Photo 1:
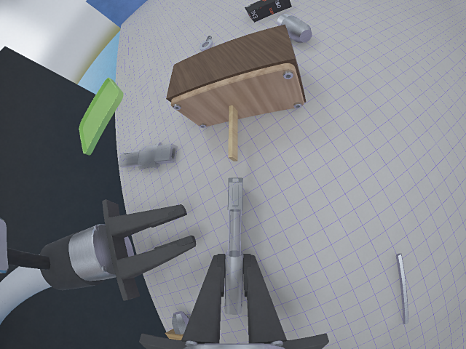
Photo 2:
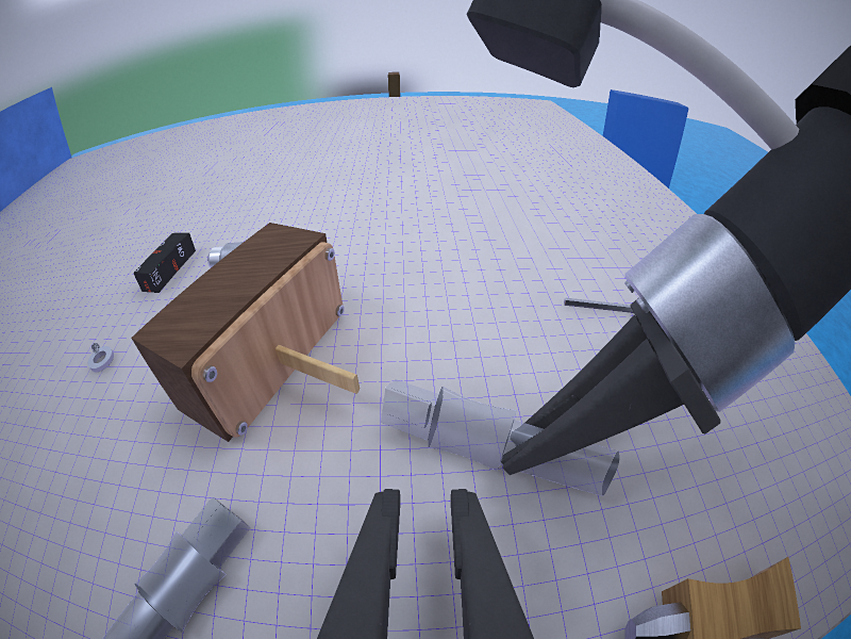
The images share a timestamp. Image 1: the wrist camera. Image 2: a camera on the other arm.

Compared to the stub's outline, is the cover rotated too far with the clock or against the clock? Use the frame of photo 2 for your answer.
with
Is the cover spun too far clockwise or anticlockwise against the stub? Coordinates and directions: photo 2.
clockwise
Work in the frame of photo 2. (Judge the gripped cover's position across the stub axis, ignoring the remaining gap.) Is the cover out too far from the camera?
Yes
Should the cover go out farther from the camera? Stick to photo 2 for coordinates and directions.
No
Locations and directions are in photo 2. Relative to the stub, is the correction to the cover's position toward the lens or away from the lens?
Toward the lens
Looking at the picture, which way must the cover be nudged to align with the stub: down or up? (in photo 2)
Up
